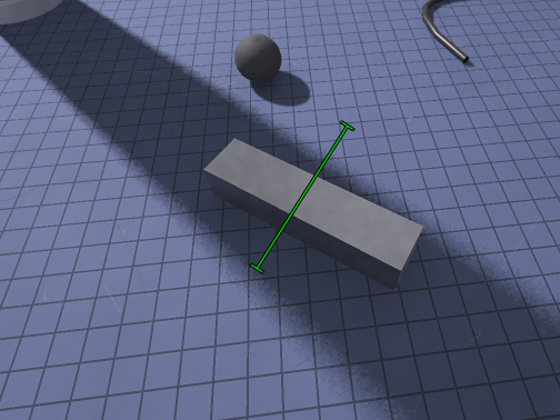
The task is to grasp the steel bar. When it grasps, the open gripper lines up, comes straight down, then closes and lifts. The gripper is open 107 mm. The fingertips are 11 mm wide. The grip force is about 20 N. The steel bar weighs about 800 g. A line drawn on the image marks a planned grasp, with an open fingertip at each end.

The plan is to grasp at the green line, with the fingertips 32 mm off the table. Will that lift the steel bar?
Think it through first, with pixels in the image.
Open fingertips: (256, 268) and (347, 125)
Way in: clear.
Between the pads: nothing. They close 5 mm short of it.
Answer: No
